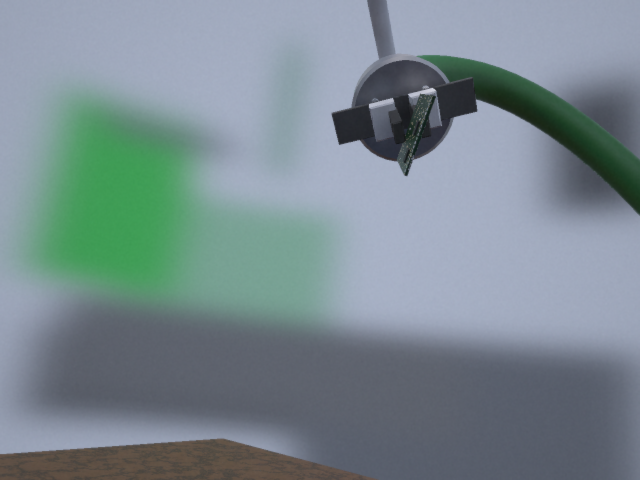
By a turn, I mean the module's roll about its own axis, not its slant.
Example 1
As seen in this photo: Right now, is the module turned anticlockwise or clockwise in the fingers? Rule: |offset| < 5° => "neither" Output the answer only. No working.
clockwise
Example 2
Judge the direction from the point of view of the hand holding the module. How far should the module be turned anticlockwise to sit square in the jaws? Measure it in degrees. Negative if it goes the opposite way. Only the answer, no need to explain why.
-31
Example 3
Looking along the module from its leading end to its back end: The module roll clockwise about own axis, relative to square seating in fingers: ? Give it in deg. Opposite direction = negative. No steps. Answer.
+31
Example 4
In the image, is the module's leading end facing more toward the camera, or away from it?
toward
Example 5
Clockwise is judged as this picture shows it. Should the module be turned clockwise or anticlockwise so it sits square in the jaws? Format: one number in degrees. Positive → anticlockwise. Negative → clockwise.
+31
